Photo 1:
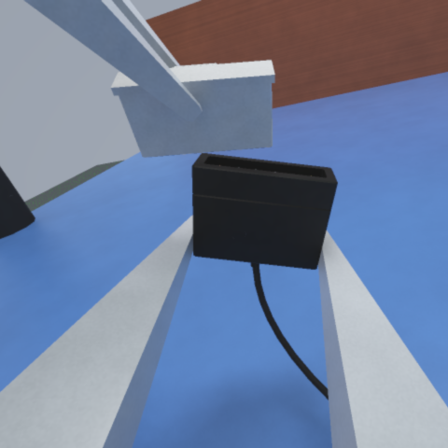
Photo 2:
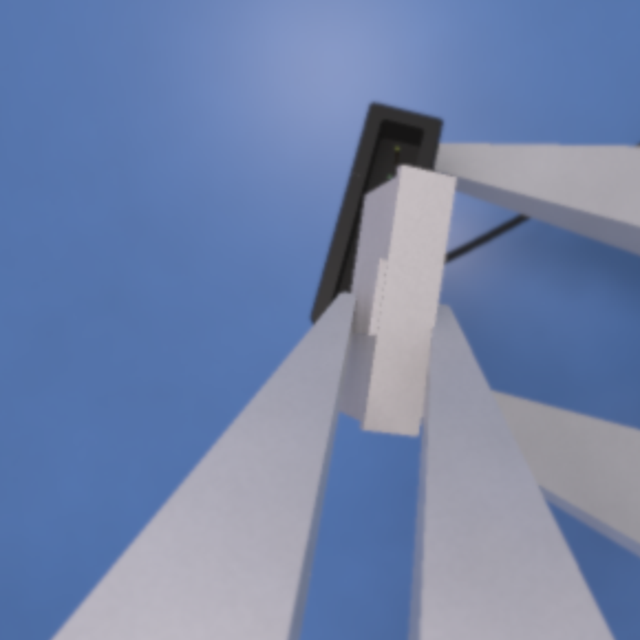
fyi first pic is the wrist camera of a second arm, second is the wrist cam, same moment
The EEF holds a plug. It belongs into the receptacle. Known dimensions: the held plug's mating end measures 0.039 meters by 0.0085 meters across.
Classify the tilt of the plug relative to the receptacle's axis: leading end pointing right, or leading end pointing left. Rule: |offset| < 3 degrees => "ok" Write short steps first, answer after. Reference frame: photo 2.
Leading end at (372, 305)
20 mm back along its center line: (408, 302)
If it were straight, that would be at (372, 275)
The difference has a component of 37.1 px right
At about 6.51 px/mm, that's 37.1 / 6.51 = 5.7 mm
Its rear end leans asin(5.7 / 20) = 17° that way, so its leading end points left
So: Left
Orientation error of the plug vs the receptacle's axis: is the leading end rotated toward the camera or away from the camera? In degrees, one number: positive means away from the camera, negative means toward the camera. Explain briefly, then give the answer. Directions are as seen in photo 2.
Leading end at (372, 305)
20 mm back along its center line: (408, 302)
If it were straight, that would be at (372, 275)
The difference has a component of 25.2 px toward the camera
At about 6.33 px/mm, that's 25.2 / 6.33 = 4.0 mm
Its rear end leans asin(4.0 / 20) = 12° that way, so its leading end points away from the camera
So: 12
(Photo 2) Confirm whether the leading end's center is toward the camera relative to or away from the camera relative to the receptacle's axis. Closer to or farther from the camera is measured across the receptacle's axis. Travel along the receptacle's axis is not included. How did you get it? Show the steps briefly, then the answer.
Photo 2: leading end at (372, 305), receptacle at (378, 217)
Photo 1: leading end at (208, 144), receptacle at (266, 166)
Let g be the gap along the axis, d the offset away from photo 2's camera, and s the offset to the right in photo 2
s ≈ -0.9 mm
In photo 2 it looks -15.6 mm out along the axis: 0.34 g + 0.94 d + 0.01 s = -15.6
In photo 1 it looks 4.4 mm out along the axis: 0.95 g + 0.07 d - 0.29 s = 4.4
Solving: g = 5.7 mm, d = -18.7 mm
So: Toward
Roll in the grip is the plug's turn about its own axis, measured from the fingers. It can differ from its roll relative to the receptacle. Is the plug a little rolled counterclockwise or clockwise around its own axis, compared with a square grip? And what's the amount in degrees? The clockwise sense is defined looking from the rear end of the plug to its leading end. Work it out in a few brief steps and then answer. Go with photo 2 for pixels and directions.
Across its leading end, its midline runs from (356, 413) to (388, 197)
Square in the fingers, that would run from (359, 413) to (385, 197)
So it's rolled about 2° clockwise
So: Clockwise, 2 degrees
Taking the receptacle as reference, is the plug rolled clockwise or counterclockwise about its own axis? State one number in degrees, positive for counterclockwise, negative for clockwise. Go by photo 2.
8
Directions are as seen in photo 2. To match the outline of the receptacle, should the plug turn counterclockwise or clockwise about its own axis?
Clockwise
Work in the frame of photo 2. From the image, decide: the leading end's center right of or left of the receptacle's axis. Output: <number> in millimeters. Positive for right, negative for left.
-0.9
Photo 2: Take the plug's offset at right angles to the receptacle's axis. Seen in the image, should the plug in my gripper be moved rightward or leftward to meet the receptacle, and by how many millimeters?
Rightward, 0.9 mm
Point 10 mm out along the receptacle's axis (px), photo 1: (269, 134)
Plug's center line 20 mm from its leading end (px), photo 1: (194, 75)
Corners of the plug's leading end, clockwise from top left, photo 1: (146, 142), (270, 132), (273, 147), (142, 158)
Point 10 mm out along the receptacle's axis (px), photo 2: (378, 197)
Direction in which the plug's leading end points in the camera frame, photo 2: [-0.29, -0.07, 0.96]
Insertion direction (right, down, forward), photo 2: [0.00, 0.14, 0.99]
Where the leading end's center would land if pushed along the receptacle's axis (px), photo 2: (372, 312)
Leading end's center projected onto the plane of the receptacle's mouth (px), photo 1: (207, 163)
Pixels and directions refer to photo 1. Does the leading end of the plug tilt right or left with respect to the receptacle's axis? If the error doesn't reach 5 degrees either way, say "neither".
Right
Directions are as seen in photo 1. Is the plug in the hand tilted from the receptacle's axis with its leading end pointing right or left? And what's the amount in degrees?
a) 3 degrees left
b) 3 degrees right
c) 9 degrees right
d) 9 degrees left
c
